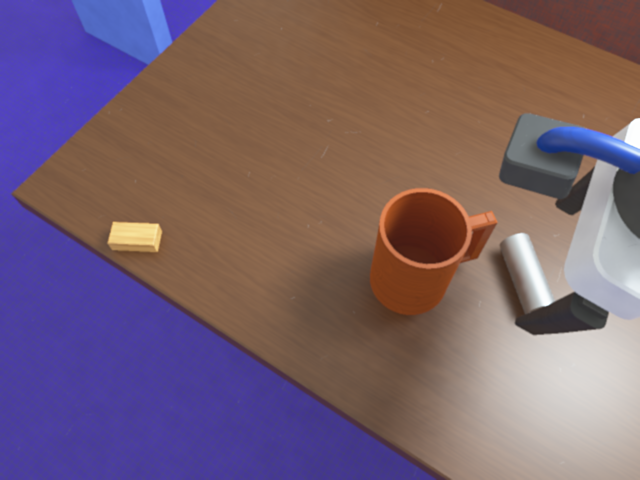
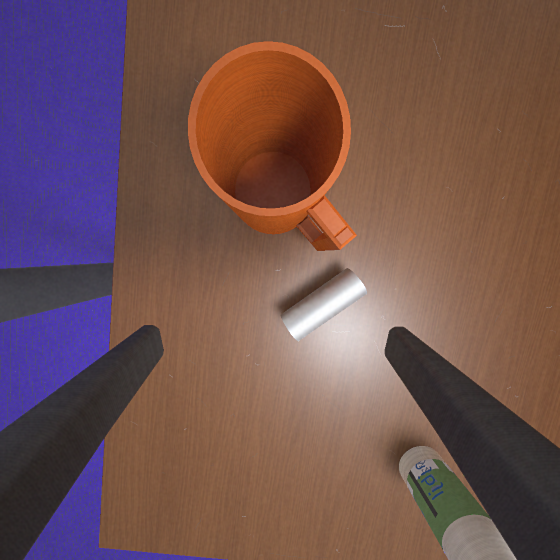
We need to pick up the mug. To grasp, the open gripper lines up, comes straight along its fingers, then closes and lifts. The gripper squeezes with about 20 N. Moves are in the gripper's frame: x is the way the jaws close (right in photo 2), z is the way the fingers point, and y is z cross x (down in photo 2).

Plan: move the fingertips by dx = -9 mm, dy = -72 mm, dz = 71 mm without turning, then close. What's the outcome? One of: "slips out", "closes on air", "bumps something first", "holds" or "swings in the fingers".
holds

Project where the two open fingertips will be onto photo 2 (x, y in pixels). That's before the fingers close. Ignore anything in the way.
[180, 175] and [344, 178]

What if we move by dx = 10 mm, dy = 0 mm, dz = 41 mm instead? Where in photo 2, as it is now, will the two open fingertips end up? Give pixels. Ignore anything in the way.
[209, 300] and [373, 301]

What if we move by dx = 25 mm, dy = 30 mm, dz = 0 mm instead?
[222, 388] and [423, 388]
